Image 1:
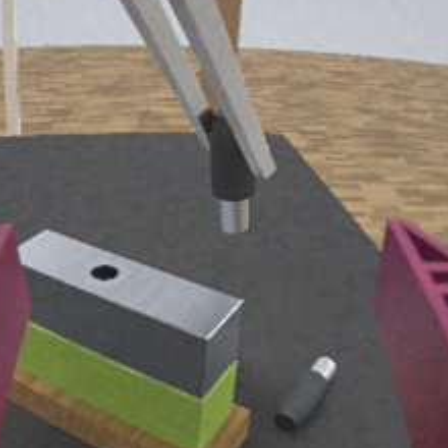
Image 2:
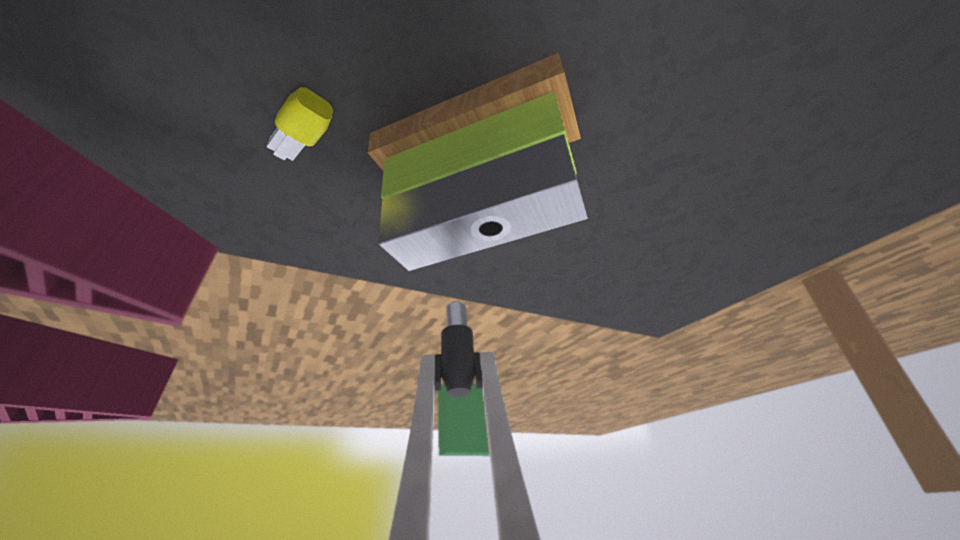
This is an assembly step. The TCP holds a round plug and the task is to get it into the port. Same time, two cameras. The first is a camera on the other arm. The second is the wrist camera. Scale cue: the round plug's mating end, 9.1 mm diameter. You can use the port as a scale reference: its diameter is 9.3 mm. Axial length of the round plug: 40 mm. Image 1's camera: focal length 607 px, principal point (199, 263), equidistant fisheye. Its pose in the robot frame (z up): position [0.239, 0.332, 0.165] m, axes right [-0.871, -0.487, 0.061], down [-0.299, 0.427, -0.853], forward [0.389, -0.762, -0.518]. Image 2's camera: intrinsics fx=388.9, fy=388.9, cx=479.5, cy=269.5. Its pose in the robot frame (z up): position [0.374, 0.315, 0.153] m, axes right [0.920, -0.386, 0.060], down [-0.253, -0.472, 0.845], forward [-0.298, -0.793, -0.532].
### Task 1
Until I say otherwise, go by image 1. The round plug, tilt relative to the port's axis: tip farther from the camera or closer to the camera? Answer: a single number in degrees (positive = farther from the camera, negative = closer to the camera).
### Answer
4
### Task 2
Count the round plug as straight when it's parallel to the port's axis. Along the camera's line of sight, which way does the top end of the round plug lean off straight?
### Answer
Toward the camera
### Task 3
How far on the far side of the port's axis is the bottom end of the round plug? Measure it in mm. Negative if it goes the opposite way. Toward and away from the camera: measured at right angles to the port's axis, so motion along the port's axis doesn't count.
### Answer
11.0
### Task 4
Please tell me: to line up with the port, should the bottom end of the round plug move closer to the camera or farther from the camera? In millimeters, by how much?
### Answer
11.0 mm closer
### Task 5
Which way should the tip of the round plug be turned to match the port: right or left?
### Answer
Left
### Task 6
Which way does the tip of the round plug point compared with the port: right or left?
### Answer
Right
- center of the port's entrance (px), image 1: (104, 272)
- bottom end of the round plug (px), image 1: (234, 229)
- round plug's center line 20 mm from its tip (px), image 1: (233, 173)
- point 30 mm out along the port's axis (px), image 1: (103, 185)
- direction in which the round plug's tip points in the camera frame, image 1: [0.04, 0.82, 0.58]
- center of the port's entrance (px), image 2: (490, 228)
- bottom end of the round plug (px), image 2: (455, 305)
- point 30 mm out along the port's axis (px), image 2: (497, 299)
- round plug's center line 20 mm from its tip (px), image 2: (457, 345)
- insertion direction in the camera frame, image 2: [-0.06, -0.84, 0.53]
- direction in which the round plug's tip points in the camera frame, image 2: [-0.07, -0.77, 0.63]
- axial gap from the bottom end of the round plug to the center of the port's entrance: 11.6 mm
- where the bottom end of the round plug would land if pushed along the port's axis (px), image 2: (455, 283)
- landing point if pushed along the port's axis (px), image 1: (230, 260)
